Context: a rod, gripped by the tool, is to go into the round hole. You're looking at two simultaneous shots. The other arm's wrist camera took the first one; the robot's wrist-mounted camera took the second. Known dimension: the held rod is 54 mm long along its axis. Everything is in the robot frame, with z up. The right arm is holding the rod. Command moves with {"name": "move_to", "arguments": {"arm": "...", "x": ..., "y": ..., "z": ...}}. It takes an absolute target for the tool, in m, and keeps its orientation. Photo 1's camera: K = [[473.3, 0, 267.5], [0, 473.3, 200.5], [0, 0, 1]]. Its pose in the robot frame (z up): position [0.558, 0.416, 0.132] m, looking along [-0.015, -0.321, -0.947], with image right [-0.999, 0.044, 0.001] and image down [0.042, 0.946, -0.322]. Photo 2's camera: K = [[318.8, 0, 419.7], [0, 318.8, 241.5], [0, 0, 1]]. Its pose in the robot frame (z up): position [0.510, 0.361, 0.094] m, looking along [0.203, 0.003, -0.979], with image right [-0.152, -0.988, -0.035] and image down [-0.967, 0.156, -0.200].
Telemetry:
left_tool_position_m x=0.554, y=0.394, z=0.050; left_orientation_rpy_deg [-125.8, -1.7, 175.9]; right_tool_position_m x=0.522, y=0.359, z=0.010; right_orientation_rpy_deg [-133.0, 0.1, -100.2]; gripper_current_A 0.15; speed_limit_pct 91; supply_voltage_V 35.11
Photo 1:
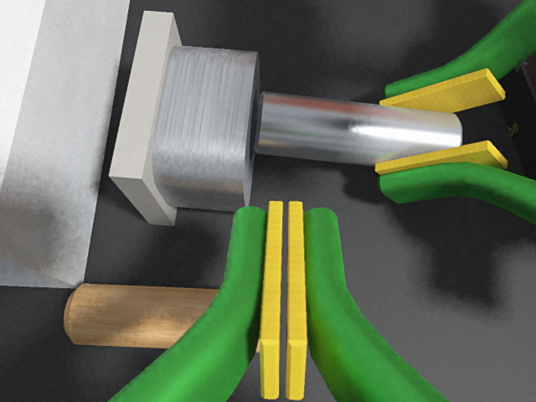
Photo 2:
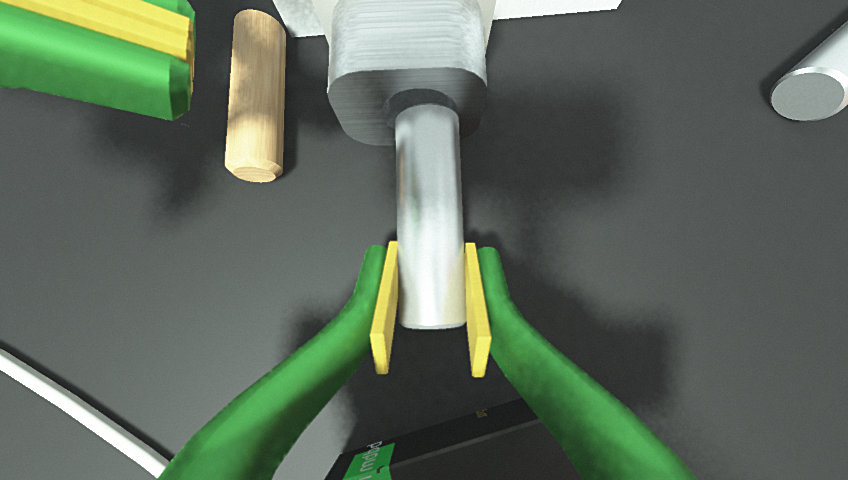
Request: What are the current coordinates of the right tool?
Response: x=0.522, y=0.359, z=0.010

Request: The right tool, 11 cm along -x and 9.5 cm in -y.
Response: {"name": "move_to", "arguments": {"arm": "right", "x": 0.412, "y": 0.264, "z": 0.010}}
